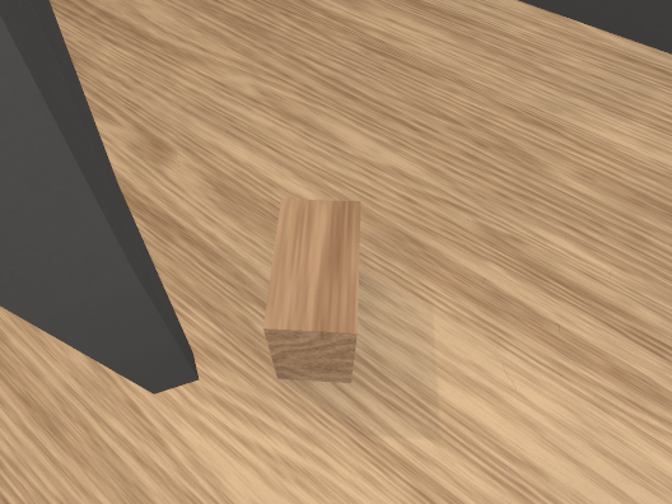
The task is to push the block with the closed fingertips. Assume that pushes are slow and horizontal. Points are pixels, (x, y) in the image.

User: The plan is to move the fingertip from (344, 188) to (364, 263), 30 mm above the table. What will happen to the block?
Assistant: It slides, and turns clockwise by about 25° (seen from above).
